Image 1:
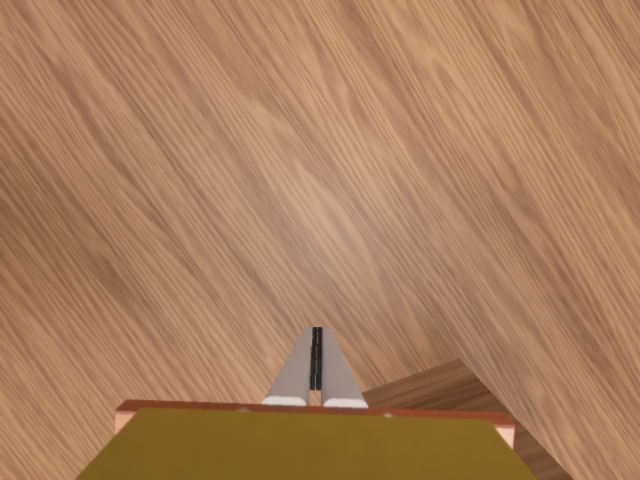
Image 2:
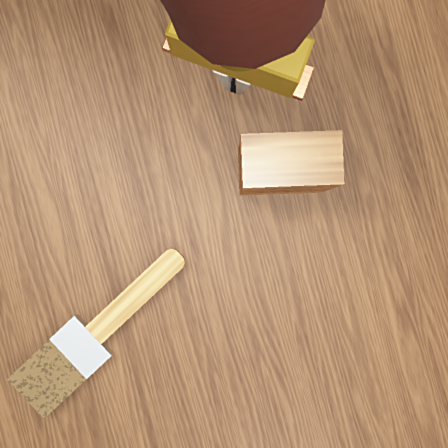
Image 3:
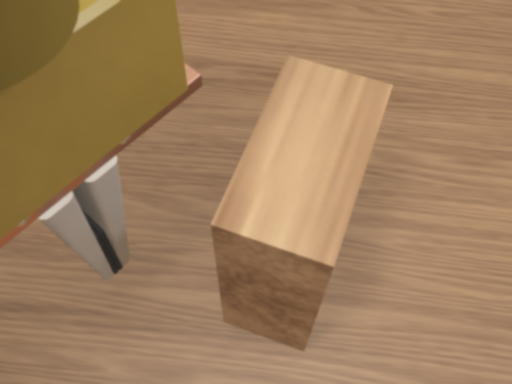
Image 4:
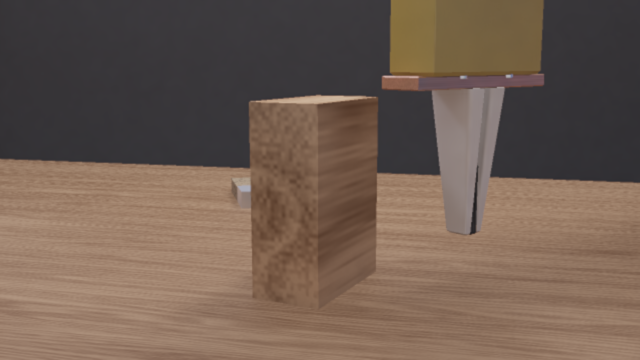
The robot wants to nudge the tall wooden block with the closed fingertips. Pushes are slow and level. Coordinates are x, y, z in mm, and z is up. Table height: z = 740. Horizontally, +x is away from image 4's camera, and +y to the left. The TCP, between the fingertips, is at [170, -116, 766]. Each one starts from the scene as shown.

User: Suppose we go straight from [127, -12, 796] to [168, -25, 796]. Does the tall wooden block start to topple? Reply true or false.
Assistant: false

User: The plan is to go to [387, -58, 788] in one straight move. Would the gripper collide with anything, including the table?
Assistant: No.

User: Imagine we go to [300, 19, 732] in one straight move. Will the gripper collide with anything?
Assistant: Yes.
